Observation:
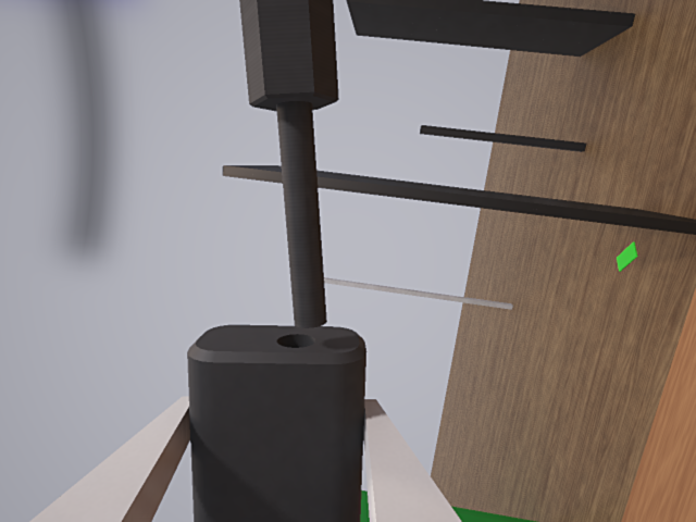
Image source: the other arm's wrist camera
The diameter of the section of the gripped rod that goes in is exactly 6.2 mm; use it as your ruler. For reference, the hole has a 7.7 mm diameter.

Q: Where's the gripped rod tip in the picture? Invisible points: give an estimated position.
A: (310, 322)
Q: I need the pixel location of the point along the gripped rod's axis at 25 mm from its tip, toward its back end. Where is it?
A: (300, 188)
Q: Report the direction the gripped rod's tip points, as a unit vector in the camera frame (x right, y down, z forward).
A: [0.06, 0.98, 0.17]
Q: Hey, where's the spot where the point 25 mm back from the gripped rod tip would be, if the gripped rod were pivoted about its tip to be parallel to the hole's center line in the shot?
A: (312, 188)
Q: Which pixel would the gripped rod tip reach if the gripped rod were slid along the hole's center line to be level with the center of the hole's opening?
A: (310, 347)
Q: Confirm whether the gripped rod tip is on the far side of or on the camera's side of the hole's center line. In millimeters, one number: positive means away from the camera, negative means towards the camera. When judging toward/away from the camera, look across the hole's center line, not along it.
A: -4
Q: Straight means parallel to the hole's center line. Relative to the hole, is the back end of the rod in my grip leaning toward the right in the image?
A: No
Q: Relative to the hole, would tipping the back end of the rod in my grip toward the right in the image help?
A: Yes
